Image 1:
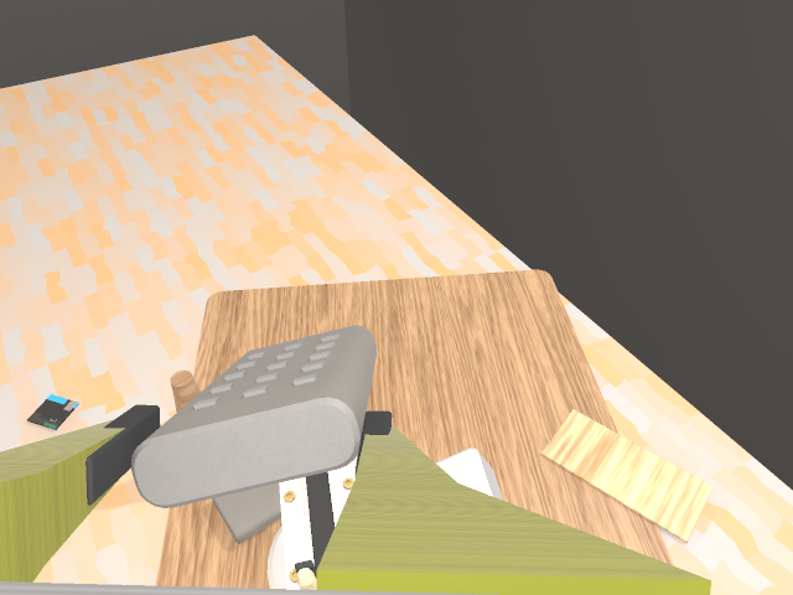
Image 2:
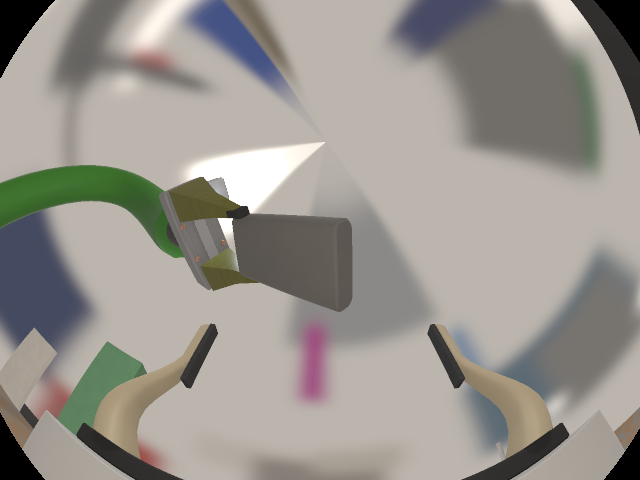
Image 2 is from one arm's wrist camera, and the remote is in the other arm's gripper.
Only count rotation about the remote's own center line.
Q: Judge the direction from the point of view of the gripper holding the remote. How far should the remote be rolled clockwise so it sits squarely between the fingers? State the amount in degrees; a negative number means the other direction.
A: 15
